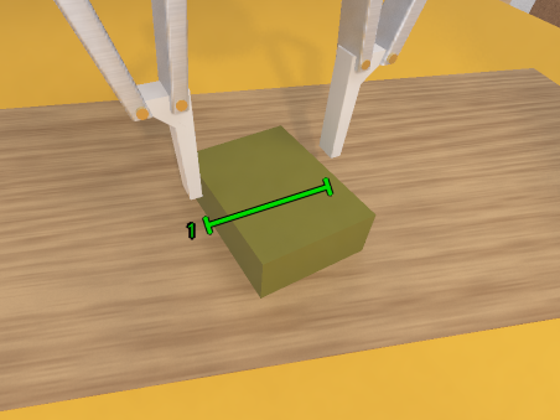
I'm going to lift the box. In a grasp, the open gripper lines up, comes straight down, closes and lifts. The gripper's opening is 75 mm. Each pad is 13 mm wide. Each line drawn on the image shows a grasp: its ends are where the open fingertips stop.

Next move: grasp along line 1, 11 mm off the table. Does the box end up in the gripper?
Yes
